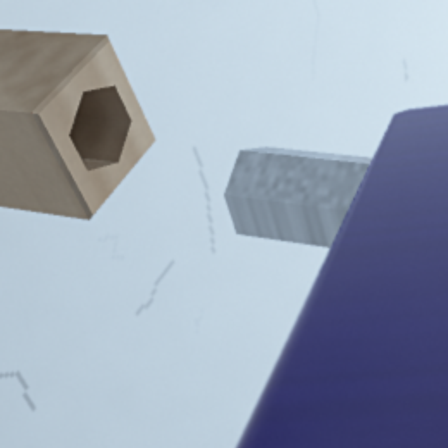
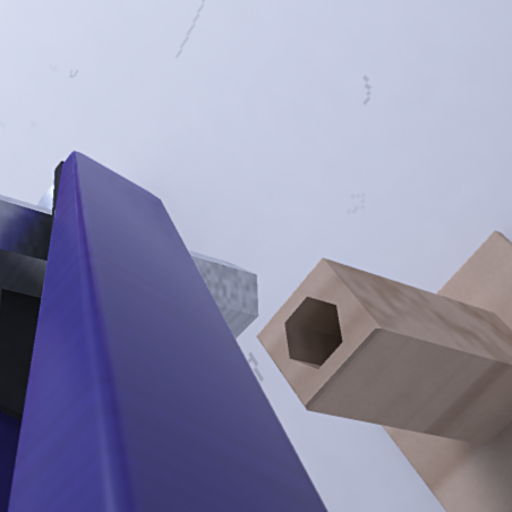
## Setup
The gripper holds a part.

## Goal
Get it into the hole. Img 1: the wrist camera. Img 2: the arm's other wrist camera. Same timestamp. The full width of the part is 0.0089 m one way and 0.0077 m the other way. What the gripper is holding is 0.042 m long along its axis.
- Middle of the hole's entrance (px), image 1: [101, 127]
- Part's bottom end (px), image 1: [251, 189]
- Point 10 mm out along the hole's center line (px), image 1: [182, 136]
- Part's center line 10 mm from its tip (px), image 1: [346, 201]
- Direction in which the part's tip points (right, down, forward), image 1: [-0.89, -0.08, 0.44]
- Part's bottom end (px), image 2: [230, 301]
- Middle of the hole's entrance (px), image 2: [312, 332]
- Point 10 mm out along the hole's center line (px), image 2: [255, 317]
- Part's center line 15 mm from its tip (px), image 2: [123, 273]
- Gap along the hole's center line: 18 mm
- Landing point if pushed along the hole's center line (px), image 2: [342, 331]
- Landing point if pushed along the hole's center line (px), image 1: [96, 170]
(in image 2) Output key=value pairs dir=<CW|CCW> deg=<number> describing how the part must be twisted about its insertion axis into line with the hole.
dir=CCW deg=6
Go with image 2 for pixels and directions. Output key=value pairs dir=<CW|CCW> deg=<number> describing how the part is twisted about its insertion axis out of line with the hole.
dir=CW deg=6
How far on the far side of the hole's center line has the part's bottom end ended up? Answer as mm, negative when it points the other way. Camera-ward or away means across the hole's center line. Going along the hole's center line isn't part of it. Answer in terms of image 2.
-4
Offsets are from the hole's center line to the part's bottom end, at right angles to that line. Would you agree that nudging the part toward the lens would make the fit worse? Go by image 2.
Yes
